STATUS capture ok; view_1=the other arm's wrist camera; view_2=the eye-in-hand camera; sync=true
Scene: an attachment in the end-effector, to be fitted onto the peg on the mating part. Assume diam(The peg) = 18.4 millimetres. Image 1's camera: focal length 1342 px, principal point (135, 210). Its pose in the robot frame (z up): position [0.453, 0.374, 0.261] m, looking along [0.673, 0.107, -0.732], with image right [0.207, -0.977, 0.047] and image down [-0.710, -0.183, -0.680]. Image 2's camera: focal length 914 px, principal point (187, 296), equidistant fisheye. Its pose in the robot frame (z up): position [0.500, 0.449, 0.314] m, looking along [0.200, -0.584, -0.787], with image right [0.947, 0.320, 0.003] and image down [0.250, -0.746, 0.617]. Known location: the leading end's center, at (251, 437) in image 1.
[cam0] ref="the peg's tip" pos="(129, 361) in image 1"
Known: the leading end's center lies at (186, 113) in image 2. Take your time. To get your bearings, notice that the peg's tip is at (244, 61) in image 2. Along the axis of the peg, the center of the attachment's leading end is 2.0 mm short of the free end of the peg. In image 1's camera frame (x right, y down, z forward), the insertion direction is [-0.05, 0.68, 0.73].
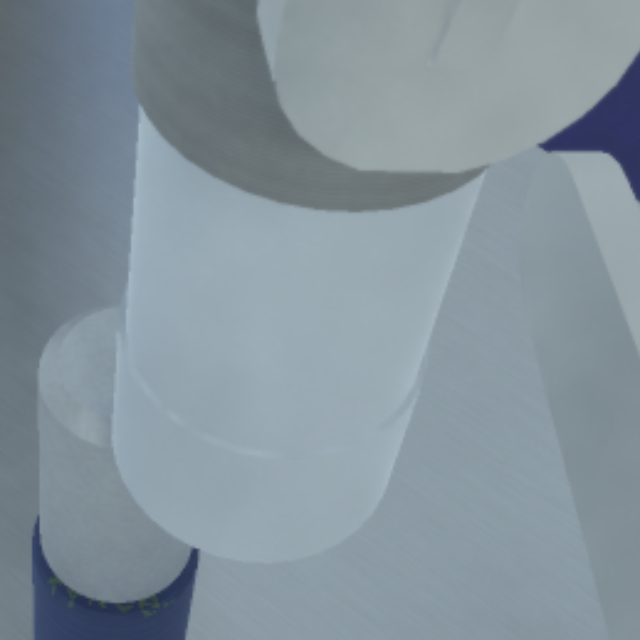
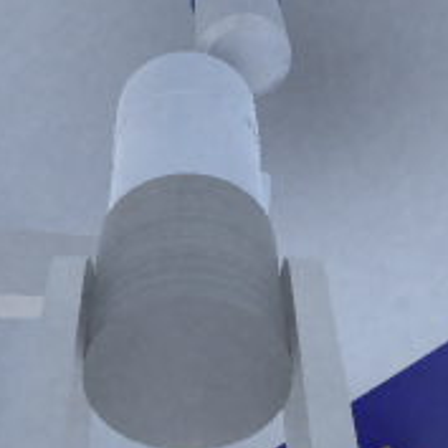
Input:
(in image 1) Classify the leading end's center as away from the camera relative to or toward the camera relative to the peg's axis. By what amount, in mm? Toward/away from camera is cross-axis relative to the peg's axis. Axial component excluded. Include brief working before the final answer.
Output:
Image 1: leading end at (251, 437), peg at (129, 361)
Image 2: leading end at (186, 113), peg at (244, 61)
Let g be the gap along the axis, d the offset away from image 1's camera, and s the offset to the right in image 1
s ≈ 12.9 mm
In image 1 it looks -6.3 mm out along the axis: 0.59 g + 0.8 d - 0.06 s = -6.3
In image 2 it looks -12.8 mm across the axis (right is positive): 0.92 d - 0.4 s = -12.8
Solving: g = 1.9 mm, d = -8.3 mm
So: Toward, 8.3 mm
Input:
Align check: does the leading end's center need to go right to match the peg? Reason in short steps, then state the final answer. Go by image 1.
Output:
Leading end at (251, 437), peg at (129, 361)
Gap along the axis ≈ 2.0 mm
Pushed straight on, it lands at (249, 448)
Its miss has a component of 130.1 px right
Scale that way ≈ 10.12 px/mm
Offset = 130.1 / 10.12 = 12.9 mm
So: No
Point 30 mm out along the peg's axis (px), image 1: (144, 151)
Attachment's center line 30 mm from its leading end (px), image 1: (293, 226)
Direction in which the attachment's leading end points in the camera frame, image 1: [-0.05, 0.68, 0.73]
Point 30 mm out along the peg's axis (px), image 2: (255, 133)
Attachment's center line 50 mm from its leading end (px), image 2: (187, 263)
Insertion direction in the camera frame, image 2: [0.00, -0.62, 0.79]
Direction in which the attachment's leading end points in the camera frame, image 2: [0.00, -0.62, 0.79]
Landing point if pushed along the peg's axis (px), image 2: (186, 108)
